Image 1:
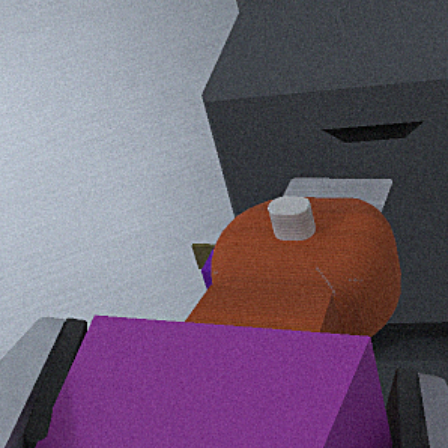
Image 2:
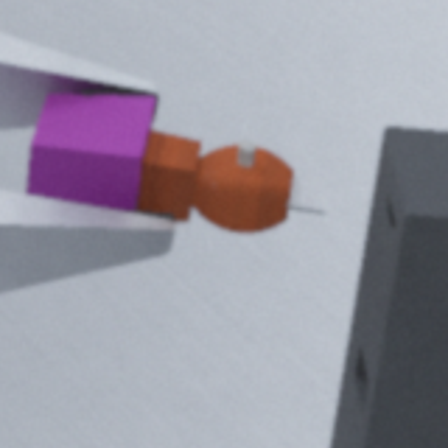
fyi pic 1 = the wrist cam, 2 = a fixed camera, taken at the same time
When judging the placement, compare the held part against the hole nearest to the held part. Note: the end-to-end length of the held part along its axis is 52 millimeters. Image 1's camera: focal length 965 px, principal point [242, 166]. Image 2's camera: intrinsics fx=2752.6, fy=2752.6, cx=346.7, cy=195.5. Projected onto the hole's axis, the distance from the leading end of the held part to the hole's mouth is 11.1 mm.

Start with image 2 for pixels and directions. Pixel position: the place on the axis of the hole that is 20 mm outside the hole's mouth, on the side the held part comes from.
[279, 204]

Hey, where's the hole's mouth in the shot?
[390, 213]

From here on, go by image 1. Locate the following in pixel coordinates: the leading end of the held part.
[343, 185]

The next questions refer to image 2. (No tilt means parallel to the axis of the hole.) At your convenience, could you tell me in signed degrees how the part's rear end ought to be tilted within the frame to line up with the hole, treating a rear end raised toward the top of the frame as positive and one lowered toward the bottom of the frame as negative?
-4°

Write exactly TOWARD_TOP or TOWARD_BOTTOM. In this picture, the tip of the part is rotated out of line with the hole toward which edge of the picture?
TOWARD_BOTTOM

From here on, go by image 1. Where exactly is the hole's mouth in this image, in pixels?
[373, 133]

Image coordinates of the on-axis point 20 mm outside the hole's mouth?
[358, 232]

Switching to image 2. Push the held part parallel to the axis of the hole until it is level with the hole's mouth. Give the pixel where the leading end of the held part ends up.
[389, 205]

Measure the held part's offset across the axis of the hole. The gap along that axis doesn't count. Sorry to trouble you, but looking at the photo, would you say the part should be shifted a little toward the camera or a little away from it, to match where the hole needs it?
toward

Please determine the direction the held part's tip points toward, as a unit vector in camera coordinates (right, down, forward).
[0.99, 0.14, 0.02]

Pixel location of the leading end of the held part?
[327, 200]

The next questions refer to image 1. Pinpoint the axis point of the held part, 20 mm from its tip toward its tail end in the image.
[292, 303]

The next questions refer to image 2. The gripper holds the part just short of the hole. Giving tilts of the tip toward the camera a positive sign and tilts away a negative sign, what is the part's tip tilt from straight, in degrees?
+8°

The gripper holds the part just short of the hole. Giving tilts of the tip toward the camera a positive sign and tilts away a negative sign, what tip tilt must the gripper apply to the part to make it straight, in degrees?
-8°

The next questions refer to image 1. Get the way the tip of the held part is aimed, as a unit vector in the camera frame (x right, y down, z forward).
[0.33, -0.57, 0.76]

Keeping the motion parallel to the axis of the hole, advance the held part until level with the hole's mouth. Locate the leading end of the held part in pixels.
[352, 133]

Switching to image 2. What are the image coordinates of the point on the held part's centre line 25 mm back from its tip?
[188, 180]

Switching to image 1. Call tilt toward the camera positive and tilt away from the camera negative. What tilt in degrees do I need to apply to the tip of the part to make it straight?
-3°

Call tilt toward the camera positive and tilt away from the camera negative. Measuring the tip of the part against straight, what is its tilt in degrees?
+3°
